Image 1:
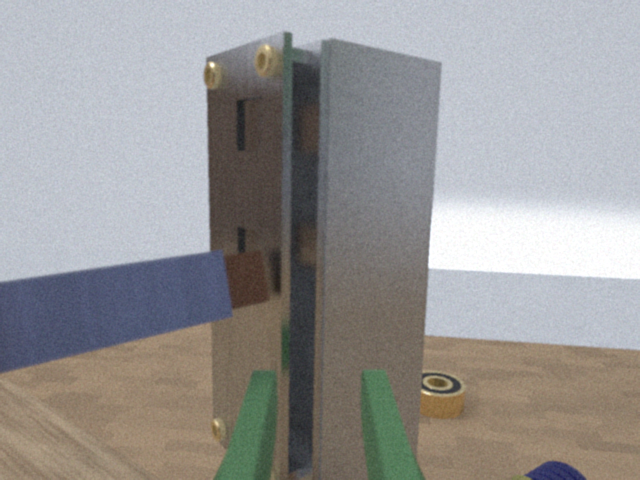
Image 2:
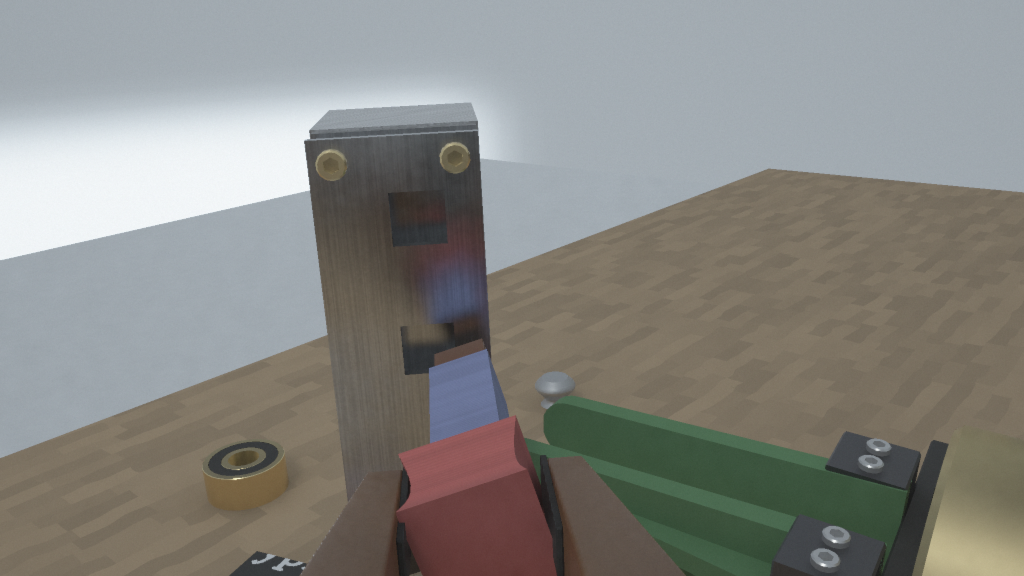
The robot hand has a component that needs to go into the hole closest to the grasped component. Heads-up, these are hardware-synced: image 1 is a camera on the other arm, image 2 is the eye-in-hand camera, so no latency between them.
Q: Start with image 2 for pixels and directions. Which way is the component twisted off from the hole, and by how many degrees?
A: Counterclockwise, 15°
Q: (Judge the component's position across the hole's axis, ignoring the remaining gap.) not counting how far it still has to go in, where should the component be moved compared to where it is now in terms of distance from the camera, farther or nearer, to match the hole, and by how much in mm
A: nearer, 3.4 mm
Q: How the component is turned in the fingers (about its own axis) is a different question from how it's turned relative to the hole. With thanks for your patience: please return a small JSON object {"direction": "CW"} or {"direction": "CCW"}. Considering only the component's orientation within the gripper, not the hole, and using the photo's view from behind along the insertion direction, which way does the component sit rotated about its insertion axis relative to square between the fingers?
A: {"direction": "CCW"}
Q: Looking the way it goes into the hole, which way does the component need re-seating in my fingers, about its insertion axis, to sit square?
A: Clockwise
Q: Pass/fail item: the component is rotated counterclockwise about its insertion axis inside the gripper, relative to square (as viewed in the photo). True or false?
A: True
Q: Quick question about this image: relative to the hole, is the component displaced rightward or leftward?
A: It's displaced rightward.
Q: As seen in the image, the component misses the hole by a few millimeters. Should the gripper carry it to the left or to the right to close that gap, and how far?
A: To the left, 8.7 mm
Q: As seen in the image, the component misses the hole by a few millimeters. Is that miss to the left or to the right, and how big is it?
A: To the right, 8.7 mm
